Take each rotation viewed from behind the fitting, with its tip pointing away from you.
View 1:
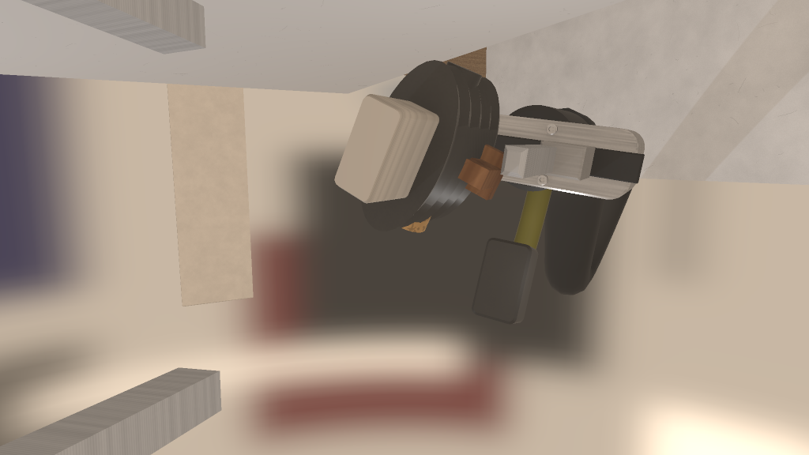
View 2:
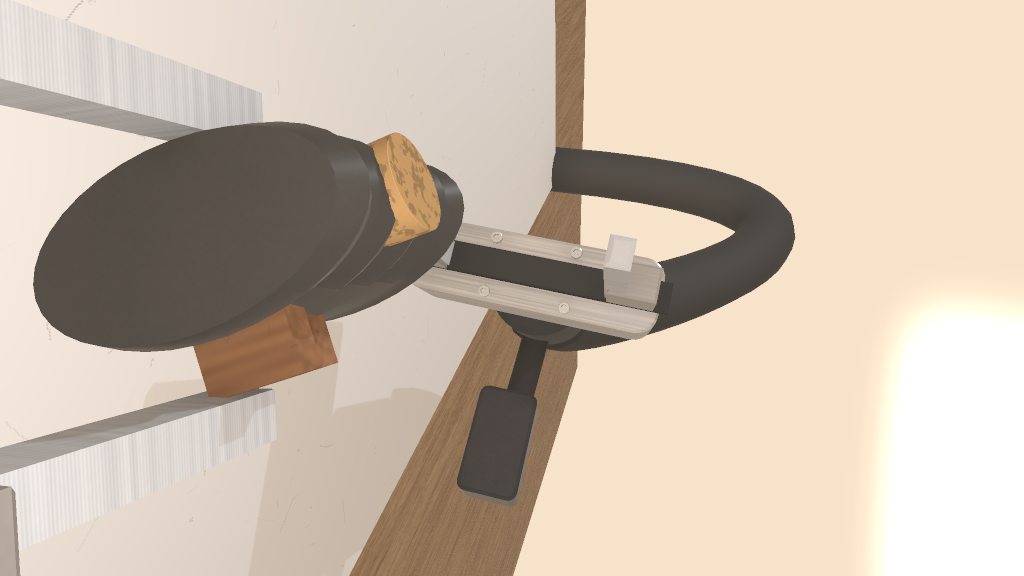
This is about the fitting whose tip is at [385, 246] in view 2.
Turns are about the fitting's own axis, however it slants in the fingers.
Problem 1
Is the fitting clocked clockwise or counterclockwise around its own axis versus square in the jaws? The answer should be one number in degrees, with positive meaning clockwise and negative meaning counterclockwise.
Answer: -17
